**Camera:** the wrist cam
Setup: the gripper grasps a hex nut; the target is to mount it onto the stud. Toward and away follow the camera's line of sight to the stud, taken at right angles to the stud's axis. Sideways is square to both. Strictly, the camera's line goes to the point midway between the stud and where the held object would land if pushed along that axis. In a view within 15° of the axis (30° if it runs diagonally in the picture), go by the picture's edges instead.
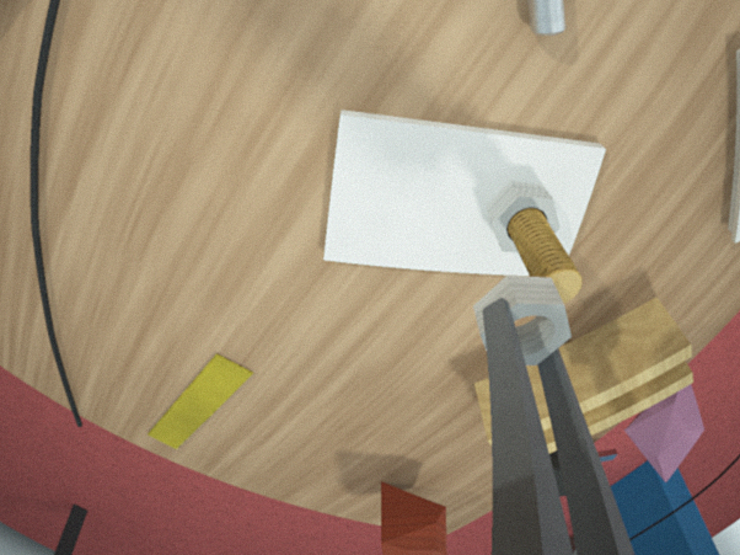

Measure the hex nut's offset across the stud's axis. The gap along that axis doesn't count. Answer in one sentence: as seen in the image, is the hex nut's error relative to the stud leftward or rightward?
Its error is leftward.
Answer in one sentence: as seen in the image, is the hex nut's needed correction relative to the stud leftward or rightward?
Its needed correction is rightward.
